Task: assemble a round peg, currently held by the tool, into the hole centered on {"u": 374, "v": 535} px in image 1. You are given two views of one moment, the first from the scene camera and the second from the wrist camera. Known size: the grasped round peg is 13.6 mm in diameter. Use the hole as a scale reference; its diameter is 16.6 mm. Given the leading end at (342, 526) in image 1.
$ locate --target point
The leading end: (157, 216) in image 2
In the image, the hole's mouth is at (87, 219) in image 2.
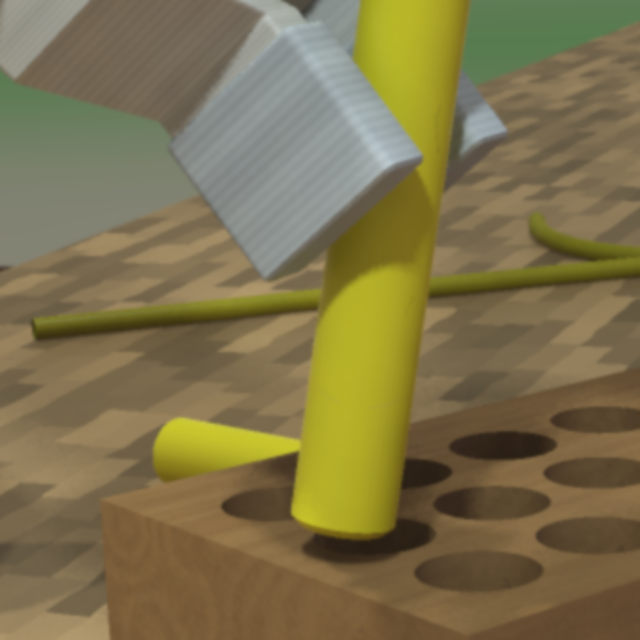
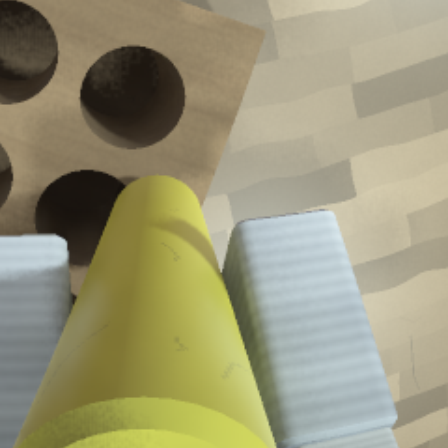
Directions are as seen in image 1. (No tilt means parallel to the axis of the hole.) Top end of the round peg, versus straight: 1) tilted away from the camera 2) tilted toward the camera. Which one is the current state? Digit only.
1
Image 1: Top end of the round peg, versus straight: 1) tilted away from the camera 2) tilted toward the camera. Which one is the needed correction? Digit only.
2
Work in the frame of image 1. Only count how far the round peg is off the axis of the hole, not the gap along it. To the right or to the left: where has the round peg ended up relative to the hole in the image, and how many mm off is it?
To the left, 4 mm
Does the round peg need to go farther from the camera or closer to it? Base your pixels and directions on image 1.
Farther from the camera, by 10 mm.
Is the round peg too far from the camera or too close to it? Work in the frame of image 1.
Too close to the camera, by 10 mm.
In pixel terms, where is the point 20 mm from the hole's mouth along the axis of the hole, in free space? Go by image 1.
(369, 391)
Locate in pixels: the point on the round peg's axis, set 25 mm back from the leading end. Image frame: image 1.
(368, 338)
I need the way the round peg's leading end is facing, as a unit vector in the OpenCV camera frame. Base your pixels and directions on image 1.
[-0.15, 0.97, 0.21]
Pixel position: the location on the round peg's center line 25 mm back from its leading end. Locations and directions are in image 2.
(155, 252)
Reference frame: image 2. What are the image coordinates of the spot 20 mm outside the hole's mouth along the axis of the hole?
(92, 262)
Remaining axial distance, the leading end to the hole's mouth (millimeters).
4 mm
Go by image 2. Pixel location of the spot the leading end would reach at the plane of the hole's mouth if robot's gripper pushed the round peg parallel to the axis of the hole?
(153, 208)
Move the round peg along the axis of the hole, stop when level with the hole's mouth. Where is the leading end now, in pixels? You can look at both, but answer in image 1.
(343, 559)
